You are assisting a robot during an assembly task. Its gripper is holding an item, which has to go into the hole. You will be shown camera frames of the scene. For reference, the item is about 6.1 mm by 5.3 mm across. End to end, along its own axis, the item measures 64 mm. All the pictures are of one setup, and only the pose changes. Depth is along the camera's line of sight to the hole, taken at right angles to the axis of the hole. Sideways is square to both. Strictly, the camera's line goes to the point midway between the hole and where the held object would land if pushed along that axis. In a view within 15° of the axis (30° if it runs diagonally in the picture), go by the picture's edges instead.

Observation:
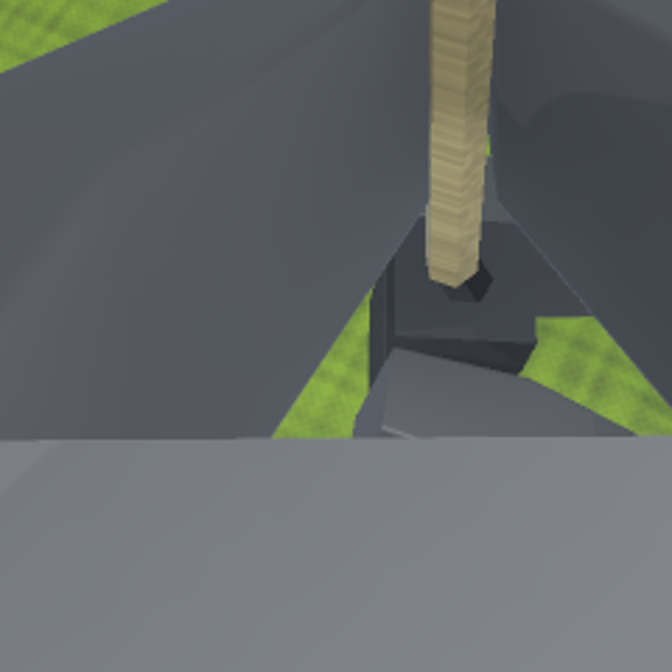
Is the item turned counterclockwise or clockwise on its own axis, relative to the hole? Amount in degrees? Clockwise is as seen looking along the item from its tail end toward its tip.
clockwise, 21°
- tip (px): [451, 264]
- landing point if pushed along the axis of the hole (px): [450, 266]

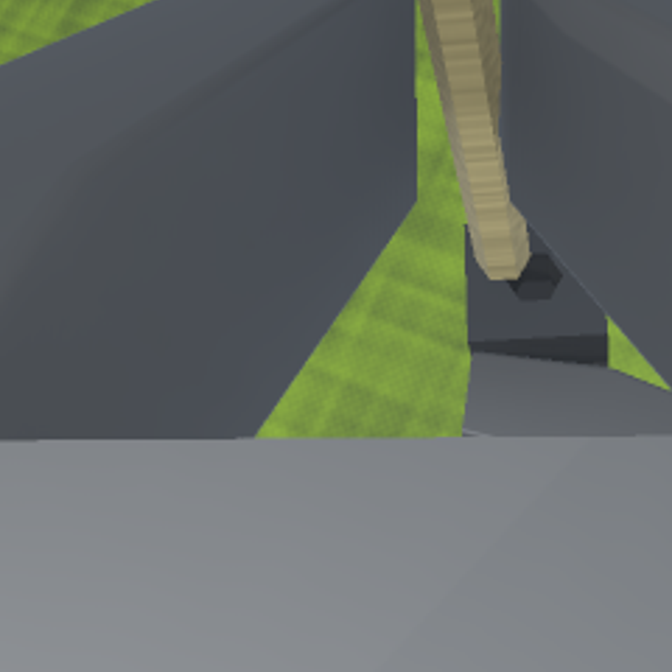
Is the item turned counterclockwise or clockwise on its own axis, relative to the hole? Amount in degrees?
0°
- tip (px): [503, 258]
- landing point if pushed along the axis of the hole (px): [506, 277]

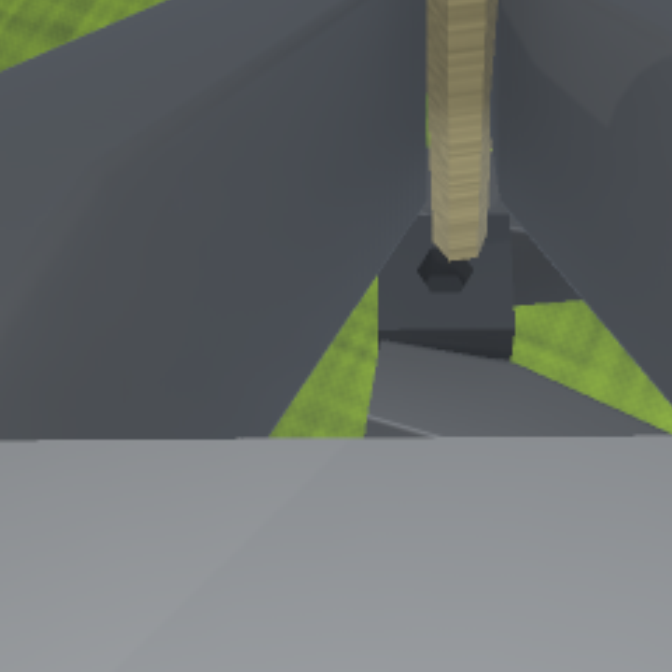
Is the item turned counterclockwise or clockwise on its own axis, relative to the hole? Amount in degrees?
counterclockwise, 8°
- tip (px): [459, 238]
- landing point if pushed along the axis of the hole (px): [458, 264]

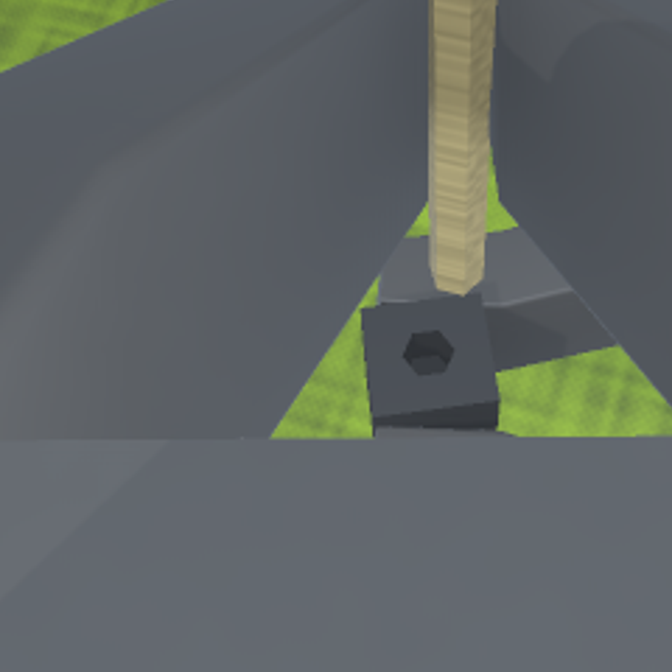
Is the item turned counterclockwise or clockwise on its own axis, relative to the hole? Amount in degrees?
clockwise, 24°
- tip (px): [456, 272]
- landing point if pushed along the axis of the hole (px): [453, 361]

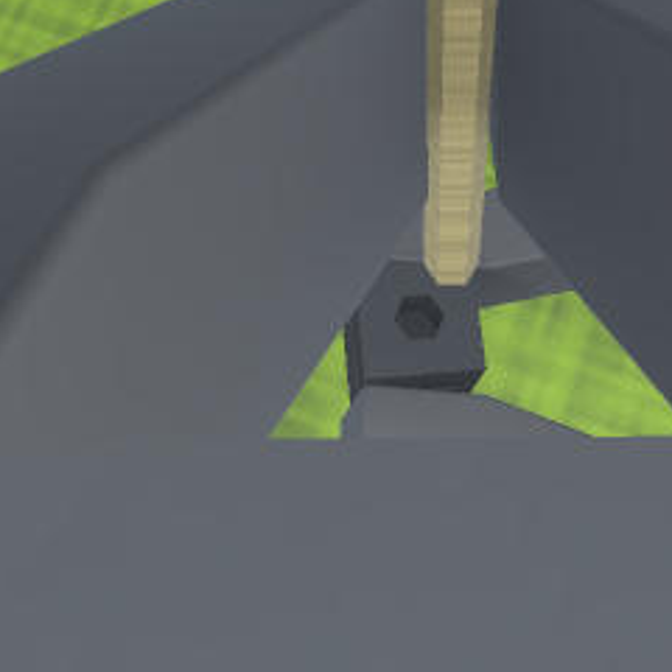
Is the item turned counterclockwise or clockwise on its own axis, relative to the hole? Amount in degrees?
clockwise, 7°
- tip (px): [451, 264]
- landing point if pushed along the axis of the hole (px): [422, 328]

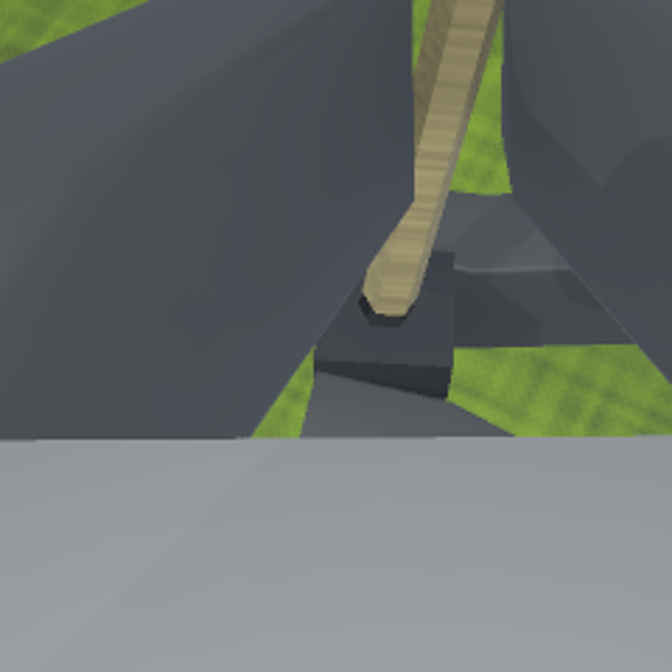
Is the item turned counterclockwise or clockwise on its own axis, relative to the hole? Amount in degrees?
counterclockwise, 2°
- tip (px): [389, 295]
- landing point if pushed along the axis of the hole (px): [386, 330]

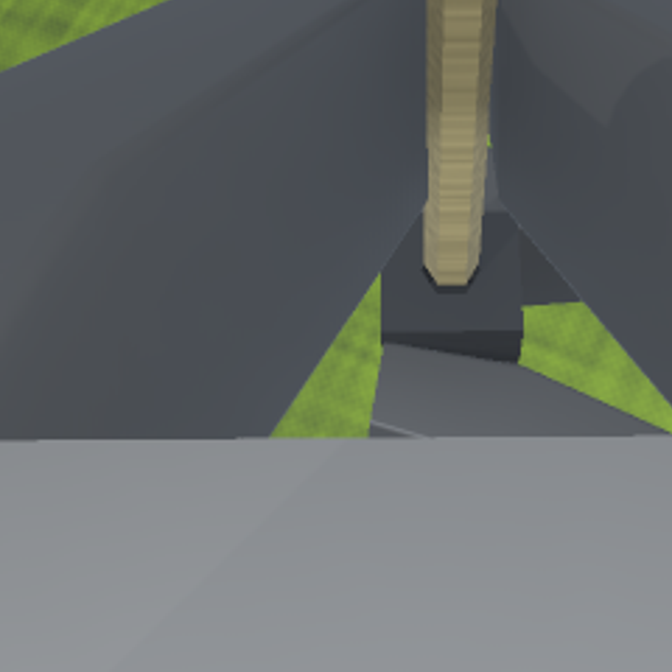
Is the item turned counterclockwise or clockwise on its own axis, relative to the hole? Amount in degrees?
0°
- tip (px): [451, 264]
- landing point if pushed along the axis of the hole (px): [451, 269]

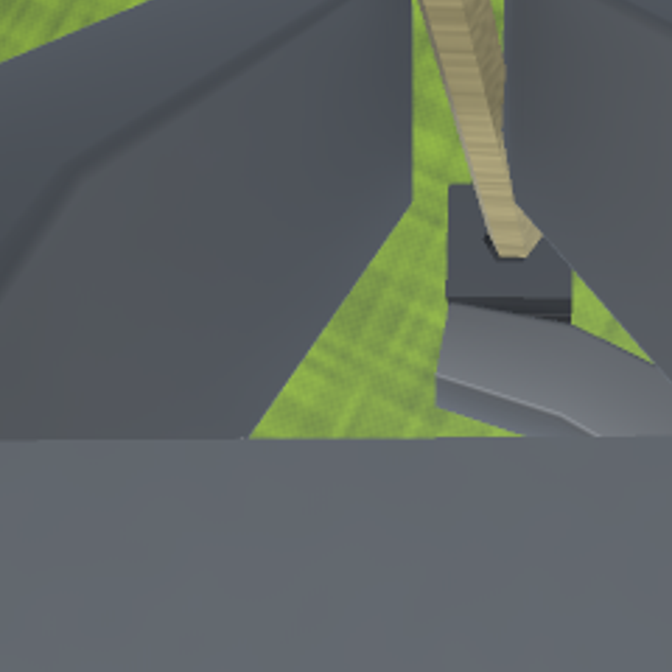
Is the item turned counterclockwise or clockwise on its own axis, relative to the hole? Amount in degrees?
clockwise, 5°
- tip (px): [515, 235]
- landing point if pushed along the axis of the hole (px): [518, 273]
